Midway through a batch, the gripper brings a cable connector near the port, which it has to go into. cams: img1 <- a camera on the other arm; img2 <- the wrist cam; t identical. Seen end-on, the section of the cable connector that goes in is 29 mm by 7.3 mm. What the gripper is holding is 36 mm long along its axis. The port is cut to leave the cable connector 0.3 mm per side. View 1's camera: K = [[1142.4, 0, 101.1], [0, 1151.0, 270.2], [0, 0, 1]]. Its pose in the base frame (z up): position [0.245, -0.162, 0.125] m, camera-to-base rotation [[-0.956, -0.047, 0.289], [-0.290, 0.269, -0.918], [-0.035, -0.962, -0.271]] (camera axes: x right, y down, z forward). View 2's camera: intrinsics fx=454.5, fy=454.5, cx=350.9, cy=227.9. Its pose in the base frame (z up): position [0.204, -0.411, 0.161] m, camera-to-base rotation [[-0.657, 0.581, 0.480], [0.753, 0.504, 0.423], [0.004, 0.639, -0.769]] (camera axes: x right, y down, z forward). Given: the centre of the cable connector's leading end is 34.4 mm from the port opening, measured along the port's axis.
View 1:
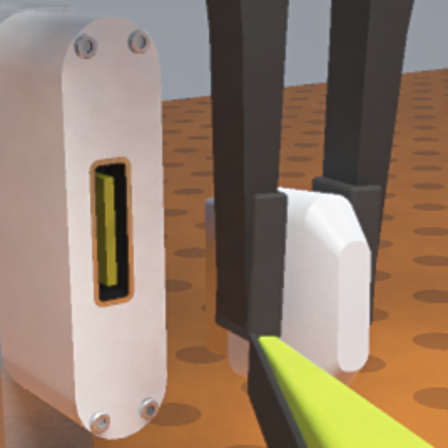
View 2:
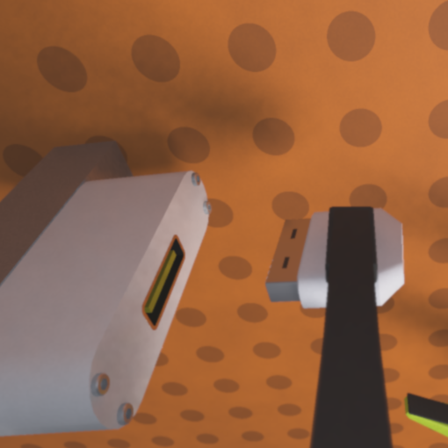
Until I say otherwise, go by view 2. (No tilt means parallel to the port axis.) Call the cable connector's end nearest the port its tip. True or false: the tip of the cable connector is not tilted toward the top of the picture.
False
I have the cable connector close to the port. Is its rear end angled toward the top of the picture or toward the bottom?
Bottom
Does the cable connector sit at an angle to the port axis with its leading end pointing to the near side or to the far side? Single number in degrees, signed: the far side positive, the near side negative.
4
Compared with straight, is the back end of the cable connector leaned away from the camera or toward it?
Toward the camera
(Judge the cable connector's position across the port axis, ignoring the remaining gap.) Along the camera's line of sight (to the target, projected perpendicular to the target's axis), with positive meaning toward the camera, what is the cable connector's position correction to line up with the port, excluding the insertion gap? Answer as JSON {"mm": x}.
{"mm": -0.9}
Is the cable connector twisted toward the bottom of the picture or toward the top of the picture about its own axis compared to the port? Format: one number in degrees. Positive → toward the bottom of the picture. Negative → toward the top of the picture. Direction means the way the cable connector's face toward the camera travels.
-3
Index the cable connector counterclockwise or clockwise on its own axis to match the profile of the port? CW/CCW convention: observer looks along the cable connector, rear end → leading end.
Counterclockwise
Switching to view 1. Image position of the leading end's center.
(220, 273)
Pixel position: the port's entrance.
(112, 232)
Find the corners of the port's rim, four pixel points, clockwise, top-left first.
(93, 166), (126, 161), (129, 296), (98, 303)
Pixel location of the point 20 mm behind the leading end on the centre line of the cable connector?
(290, 290)
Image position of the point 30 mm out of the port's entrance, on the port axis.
(193, 262)
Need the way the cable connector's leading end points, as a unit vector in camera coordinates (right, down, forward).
[-0.52, -0.15, 0.84]
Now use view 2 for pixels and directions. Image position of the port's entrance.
(165, 279)
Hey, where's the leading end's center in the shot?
(278, 258)
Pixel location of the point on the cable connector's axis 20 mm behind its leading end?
(346, 254)
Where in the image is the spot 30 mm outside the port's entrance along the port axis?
(265, 270)
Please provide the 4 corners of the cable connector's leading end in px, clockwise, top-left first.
(285, 218), (289, 236), (270, 303), (264, 284)
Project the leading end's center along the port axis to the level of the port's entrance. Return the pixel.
(163, 267)
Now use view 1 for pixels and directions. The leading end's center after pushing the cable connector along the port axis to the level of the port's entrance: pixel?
(124, 238)
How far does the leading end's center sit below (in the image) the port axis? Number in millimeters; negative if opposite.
0.1
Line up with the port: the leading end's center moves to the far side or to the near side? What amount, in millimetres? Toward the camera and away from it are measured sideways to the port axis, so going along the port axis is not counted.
Near side, 3.5 mm
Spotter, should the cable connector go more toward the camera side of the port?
Yes
